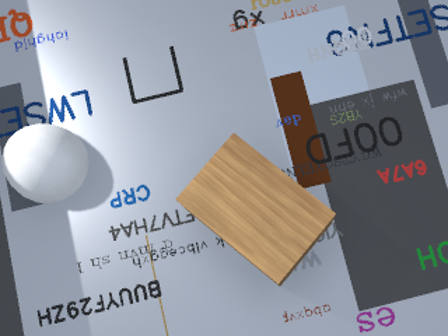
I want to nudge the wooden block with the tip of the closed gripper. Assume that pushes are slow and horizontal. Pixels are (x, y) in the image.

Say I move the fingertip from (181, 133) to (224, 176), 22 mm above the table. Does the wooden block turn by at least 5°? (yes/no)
no
